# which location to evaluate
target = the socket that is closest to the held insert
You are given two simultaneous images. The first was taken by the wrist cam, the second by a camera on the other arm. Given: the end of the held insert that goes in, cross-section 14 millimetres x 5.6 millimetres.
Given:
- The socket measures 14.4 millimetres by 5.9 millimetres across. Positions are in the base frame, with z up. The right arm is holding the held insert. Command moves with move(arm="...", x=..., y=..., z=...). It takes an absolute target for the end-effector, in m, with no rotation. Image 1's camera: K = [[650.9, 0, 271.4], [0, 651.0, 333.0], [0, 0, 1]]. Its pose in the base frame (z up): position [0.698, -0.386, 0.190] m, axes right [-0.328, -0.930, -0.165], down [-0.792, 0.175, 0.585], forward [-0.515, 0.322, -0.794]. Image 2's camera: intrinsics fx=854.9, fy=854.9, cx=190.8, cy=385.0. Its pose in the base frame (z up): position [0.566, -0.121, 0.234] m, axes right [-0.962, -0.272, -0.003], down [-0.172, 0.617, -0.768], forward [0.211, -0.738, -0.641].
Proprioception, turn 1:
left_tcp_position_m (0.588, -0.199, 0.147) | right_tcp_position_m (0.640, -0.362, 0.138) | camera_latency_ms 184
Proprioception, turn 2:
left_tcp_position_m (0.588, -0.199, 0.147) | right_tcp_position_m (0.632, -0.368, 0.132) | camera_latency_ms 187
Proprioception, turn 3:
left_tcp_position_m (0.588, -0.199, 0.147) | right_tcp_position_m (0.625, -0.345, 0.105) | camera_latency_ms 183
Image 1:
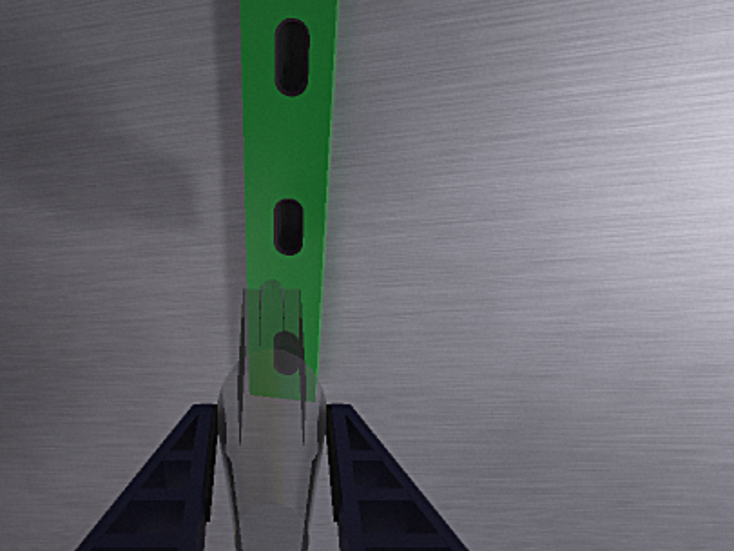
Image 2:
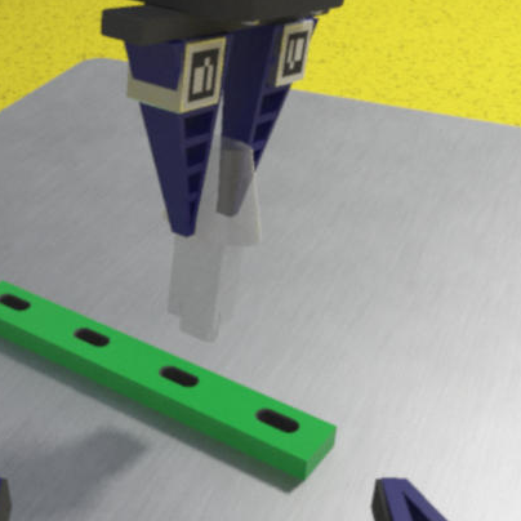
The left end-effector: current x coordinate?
0.588 m
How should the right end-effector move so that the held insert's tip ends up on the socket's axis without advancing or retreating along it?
move(arm="right", x=0.633, y=-0.348, z=0.105)
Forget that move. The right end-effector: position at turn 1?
(0.640, -0.362, 0.138)
